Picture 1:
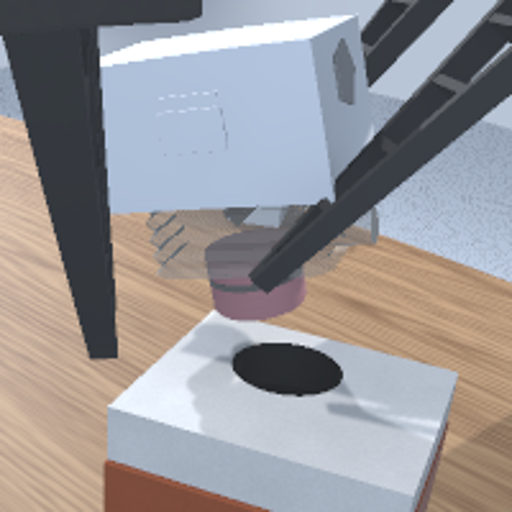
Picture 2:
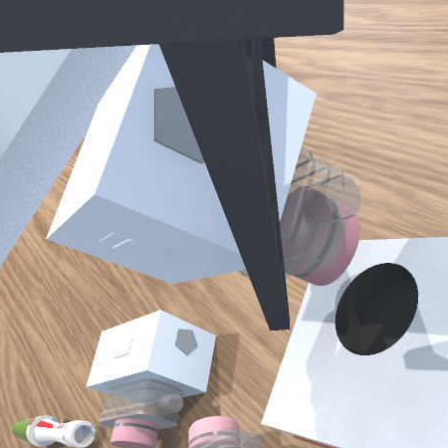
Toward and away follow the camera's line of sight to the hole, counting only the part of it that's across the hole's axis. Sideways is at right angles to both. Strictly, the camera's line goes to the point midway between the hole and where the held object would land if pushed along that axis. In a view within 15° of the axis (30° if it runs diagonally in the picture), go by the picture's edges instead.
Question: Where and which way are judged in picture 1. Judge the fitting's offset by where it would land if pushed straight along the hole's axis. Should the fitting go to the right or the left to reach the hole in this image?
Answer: The right
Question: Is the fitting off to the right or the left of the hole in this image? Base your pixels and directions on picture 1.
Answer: The left
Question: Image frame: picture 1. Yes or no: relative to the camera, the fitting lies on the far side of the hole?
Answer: Yes
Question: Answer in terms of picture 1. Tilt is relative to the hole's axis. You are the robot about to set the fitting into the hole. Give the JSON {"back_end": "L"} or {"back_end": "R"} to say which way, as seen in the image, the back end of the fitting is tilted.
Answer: {"back_end": "L"}
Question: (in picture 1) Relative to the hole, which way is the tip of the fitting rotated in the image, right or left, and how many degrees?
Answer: Right, 14 degrees
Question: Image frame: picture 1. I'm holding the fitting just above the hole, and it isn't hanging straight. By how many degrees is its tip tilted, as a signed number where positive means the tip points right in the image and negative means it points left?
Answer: 14°
